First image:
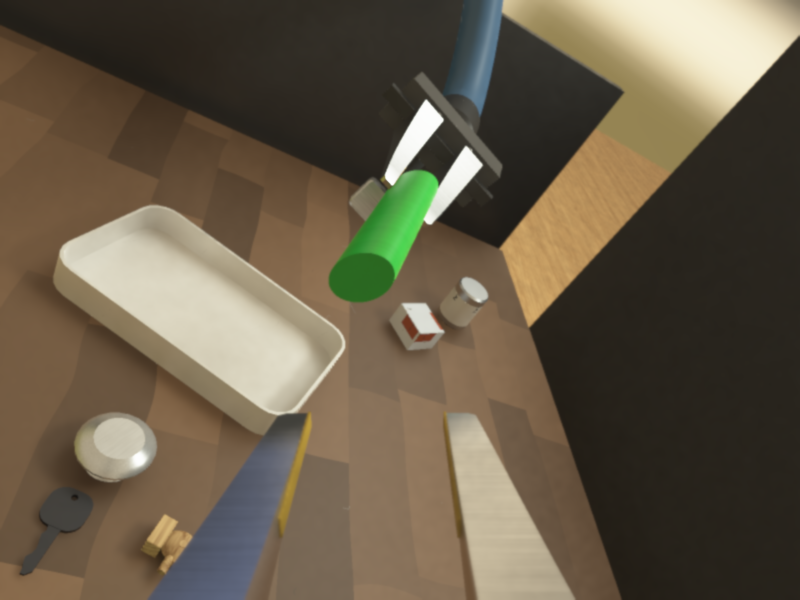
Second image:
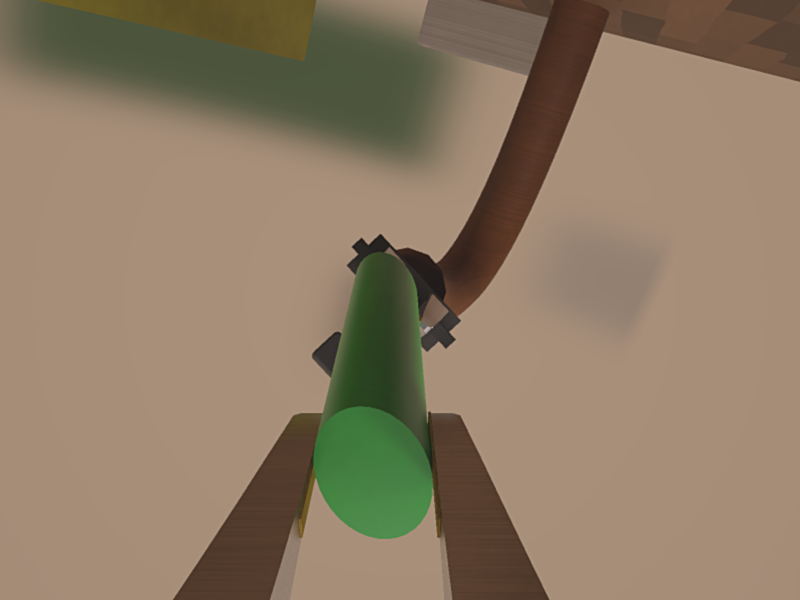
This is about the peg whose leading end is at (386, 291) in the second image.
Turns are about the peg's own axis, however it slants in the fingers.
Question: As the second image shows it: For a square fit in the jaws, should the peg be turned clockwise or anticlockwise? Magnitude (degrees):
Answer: 17 degrees clockwise

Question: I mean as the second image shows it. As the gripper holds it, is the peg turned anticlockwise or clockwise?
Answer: anticlockwise
